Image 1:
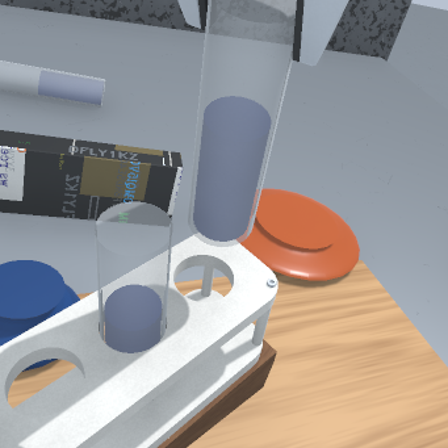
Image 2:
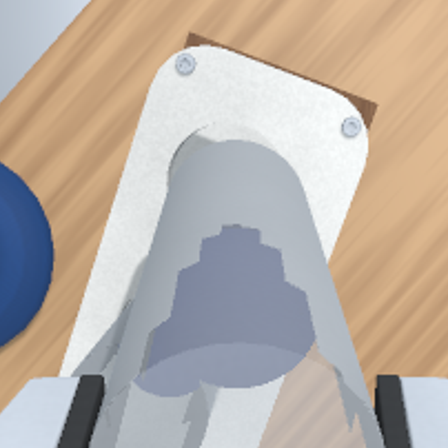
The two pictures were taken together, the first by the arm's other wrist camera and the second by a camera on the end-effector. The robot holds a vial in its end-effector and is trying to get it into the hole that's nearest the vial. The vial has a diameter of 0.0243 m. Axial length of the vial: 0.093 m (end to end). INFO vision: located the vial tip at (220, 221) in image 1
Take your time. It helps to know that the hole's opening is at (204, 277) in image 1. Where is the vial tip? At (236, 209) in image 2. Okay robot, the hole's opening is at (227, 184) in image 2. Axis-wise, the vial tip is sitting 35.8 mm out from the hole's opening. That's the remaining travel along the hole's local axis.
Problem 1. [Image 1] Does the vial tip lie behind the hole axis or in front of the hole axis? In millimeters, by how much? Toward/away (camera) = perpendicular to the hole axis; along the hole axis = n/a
In front, 2.8 mm
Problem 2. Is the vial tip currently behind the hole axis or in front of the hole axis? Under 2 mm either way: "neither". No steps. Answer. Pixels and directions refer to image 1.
In front
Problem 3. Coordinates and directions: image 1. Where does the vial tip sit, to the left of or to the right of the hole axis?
Right
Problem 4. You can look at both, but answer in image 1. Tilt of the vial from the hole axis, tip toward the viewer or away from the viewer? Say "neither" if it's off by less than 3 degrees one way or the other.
Away
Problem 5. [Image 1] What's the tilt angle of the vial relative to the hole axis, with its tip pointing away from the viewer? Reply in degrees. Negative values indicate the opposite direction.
8
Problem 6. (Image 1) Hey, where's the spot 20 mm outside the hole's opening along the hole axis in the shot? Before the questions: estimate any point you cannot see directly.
(208, 244)
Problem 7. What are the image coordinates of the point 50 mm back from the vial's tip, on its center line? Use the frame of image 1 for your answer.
(237, 122)
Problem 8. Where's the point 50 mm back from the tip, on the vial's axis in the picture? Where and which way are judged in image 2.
(237, 306)
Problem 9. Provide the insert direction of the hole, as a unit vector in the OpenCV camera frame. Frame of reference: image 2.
[0.00, -0.25, 0.97]
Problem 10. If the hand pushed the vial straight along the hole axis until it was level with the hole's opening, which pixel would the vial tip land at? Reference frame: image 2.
(246, 190)
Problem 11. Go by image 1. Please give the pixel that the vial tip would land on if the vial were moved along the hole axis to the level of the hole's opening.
(211, 283)
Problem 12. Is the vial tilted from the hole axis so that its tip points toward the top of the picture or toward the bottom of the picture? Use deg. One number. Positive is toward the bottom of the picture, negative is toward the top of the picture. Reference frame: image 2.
-7
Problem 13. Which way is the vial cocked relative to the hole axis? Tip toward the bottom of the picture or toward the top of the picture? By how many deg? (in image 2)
Up, 7 degrees
